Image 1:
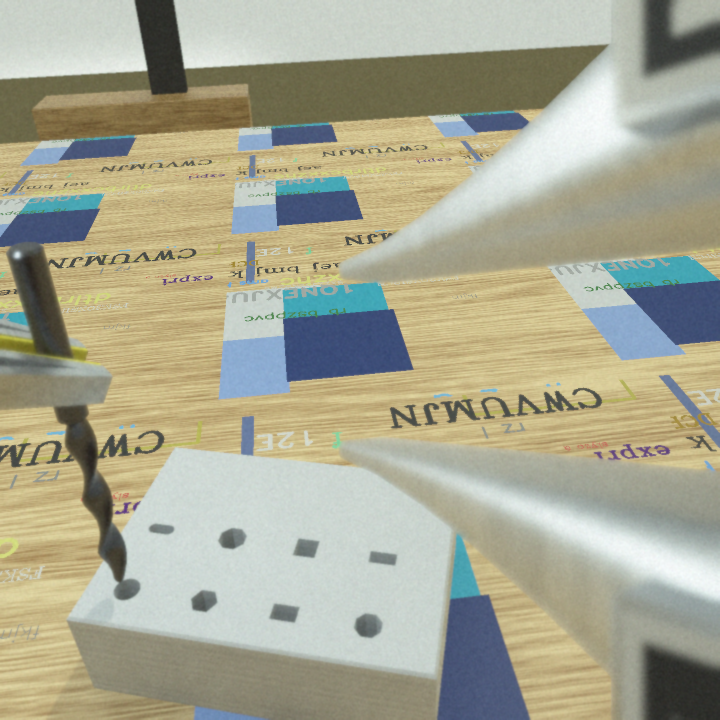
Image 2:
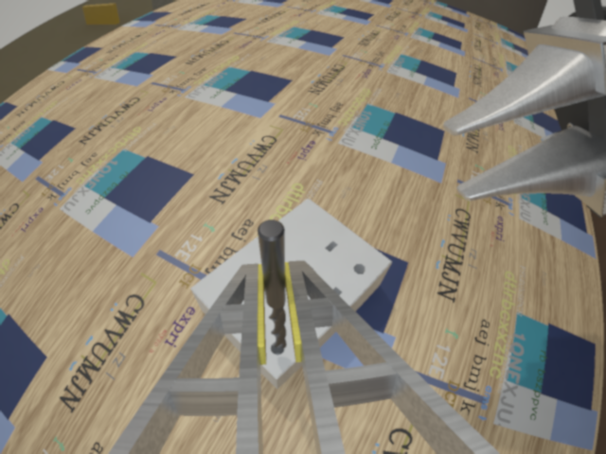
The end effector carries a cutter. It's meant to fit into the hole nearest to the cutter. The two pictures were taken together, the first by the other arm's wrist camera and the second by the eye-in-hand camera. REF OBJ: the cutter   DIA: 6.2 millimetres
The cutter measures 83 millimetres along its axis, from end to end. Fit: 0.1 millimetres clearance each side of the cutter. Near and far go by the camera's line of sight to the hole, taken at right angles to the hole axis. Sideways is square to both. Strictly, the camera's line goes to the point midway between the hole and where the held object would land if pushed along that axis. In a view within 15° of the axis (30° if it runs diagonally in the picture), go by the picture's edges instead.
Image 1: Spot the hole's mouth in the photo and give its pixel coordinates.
(127, 589)

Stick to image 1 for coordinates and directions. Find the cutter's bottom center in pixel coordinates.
(118, 572)

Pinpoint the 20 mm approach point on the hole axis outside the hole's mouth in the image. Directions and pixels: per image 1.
(108, 531)

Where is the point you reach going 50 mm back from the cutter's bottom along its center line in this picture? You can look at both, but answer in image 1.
(68, 399)

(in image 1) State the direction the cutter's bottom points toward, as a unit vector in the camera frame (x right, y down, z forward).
[0.02, 0.85, 0.52]

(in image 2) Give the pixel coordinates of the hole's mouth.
(277, 348)

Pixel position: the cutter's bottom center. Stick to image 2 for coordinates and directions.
(279, 345)

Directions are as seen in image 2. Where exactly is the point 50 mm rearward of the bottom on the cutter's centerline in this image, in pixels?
(275, 294)

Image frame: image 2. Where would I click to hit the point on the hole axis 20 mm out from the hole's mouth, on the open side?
(277, 334)

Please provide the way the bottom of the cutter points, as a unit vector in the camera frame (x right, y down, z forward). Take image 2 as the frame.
[-0.03, 0.60, 0.80]

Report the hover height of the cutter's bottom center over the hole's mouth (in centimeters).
0.74 cm

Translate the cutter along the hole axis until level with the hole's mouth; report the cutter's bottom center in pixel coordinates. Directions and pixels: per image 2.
(279, 349)

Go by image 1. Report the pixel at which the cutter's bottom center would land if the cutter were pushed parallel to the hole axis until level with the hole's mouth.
(125, 593)

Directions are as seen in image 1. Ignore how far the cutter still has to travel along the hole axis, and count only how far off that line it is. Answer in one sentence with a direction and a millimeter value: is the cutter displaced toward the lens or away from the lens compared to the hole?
It is displaced 1.0 mm toward the lens.

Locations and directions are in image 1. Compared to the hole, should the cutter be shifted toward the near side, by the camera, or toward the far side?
Toward the far side, 1.0 mm.

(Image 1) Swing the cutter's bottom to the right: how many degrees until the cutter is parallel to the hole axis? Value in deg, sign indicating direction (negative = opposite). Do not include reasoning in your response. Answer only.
+1

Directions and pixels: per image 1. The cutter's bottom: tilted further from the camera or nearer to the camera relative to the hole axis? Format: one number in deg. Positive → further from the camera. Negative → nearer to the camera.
-1

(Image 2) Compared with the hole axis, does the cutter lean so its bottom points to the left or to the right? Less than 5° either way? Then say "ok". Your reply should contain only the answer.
ok

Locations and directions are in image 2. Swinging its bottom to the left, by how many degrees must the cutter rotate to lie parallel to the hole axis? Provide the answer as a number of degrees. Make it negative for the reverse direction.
+1
